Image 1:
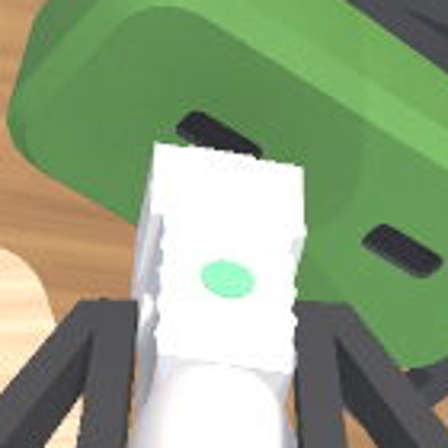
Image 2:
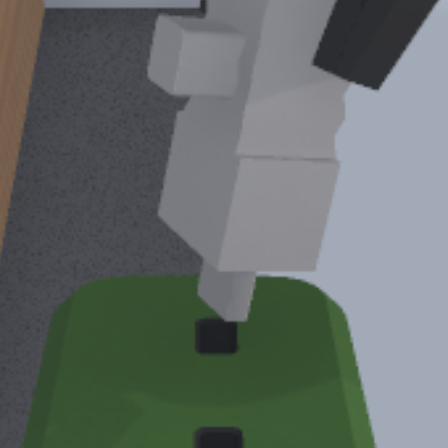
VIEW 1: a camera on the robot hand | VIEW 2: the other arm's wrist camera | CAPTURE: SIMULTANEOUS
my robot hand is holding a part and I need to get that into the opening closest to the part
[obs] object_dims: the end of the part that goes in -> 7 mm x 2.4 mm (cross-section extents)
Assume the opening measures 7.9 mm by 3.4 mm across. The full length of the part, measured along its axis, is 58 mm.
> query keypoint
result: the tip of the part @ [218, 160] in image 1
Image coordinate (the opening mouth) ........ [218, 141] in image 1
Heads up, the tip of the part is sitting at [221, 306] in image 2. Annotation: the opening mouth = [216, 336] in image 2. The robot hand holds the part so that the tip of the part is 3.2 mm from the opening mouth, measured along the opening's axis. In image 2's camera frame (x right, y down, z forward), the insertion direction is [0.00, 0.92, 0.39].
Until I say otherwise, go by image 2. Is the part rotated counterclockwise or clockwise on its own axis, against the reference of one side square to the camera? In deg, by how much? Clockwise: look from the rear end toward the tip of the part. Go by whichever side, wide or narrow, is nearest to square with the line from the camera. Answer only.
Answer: counterclockwise, 30.9°
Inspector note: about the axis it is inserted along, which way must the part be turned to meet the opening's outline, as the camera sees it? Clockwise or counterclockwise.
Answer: clockwise
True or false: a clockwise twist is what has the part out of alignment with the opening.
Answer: False
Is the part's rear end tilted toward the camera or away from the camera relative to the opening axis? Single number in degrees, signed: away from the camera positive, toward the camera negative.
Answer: 1.3
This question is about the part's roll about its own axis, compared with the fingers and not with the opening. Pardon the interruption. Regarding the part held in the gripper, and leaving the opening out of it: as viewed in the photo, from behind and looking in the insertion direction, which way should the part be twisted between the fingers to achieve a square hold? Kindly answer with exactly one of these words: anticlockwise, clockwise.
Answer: anticlockwise
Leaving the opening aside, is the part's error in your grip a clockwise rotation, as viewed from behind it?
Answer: Yes
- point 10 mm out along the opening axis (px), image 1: [207, 212]
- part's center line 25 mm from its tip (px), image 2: [273, 60]
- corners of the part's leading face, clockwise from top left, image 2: [195, 292], [216, 292], [247, 321], [225, 322]
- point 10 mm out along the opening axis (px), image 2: [216, 241]
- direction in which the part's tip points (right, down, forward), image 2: [-0.19, 0.91, 0.36]
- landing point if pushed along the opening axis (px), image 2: [220, 336]
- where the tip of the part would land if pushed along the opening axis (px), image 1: [222, 138]
